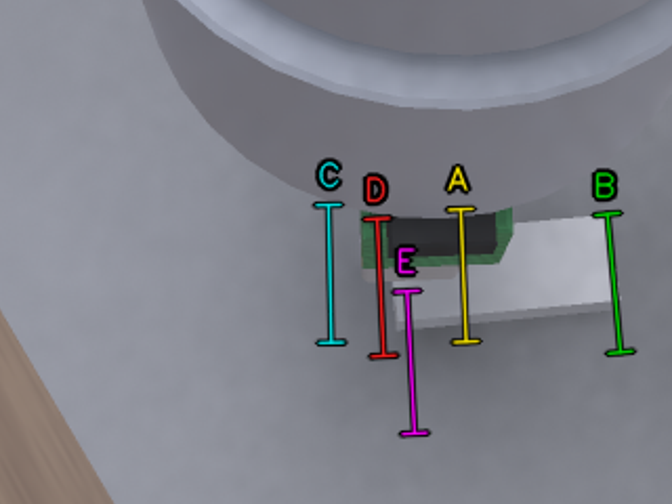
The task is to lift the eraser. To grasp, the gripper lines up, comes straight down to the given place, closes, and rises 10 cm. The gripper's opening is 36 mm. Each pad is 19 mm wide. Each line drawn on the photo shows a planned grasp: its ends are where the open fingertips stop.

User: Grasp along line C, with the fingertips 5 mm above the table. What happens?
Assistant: The fingers miss it, and close on air.
